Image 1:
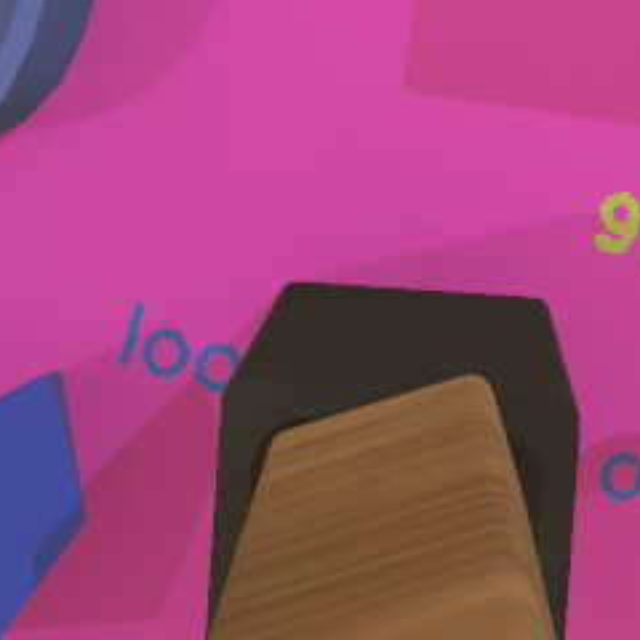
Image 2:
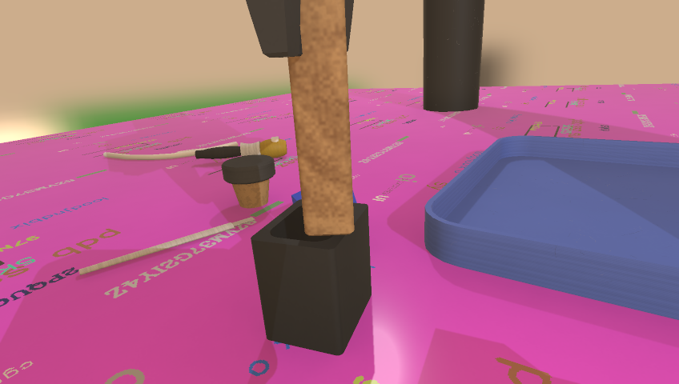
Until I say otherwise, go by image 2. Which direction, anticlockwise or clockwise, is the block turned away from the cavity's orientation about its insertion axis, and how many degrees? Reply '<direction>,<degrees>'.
anticlockwise,20

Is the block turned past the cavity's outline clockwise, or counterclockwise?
counterclockwise

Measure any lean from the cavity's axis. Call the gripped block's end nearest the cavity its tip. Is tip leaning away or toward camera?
away

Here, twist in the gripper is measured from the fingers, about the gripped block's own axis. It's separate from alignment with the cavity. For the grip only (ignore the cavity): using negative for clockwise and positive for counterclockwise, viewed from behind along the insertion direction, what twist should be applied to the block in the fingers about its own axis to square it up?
-20°

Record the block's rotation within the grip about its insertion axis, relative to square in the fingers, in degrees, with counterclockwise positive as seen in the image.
+20°

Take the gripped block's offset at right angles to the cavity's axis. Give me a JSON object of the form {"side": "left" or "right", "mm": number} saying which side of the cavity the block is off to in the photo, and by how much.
{"side": "right", "mm": 4.9}

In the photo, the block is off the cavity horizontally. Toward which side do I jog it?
The left side

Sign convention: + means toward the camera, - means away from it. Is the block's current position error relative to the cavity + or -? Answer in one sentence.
The error is +.

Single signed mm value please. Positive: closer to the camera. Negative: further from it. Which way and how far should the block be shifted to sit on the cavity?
-2.3

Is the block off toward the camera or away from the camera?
toward the camera
